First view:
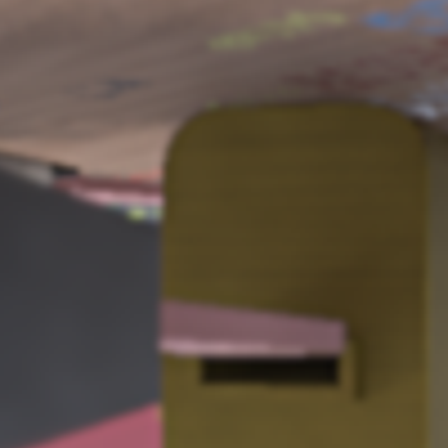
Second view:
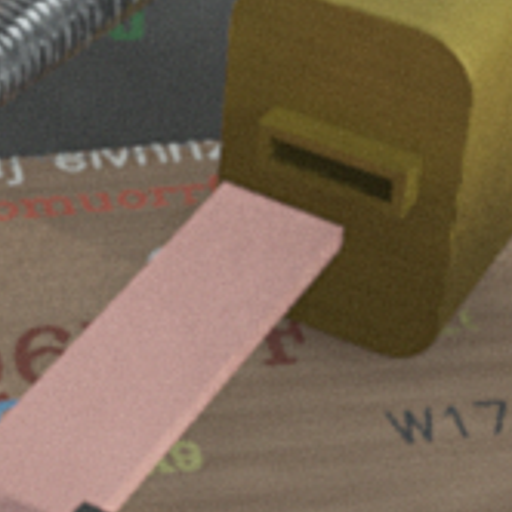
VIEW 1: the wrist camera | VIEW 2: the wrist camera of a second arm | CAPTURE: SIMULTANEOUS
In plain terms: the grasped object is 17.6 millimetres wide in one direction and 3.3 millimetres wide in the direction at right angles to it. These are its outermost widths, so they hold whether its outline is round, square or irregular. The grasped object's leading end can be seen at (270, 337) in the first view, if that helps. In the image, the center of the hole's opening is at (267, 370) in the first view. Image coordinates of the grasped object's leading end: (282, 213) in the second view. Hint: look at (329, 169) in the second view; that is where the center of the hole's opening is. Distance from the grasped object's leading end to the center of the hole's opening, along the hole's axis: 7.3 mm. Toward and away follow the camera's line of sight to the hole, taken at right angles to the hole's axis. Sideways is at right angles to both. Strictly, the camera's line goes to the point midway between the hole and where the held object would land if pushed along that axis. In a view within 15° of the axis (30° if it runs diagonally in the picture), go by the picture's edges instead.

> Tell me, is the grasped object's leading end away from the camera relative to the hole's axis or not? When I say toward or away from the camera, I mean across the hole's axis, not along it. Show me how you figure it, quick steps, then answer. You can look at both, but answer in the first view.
The first view: tip at (270, 337), hole at (267, 370)
The second view: tip at (282, 213), hole at (329, 169)
Let g be the gap along the axis, d the offset away from the first view's camera, and s the offset downward in the first view
s ≈ -3.8 mm
In the first view it looks -0.6 mm out along the axis: 0.35 g + 0.94 d + 0.03 s = -0.6
In the second view it looks 8.6 mm out along the axis: 0.67 g - 0.38 d - 0.64 s = 8.6
Solving: g = 7.4 mm, d = -3.3 mm
Answer: No
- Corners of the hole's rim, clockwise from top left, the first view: (198, 353), (339, 354), (339, 387), (198, 385)
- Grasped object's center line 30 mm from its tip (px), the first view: (171, 329)
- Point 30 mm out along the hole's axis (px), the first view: (167, 379)
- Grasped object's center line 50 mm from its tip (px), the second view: (80, 439)
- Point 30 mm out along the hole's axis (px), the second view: (223, 290)
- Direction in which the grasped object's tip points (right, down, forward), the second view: [0.58, -0.53, 0.62]
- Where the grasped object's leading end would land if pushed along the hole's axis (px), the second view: (306, 185)
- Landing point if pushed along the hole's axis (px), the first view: (291, 336)
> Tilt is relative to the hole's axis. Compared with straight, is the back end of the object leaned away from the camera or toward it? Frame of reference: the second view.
Away from the camera
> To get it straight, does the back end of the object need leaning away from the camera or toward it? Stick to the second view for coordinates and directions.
Toward the camera
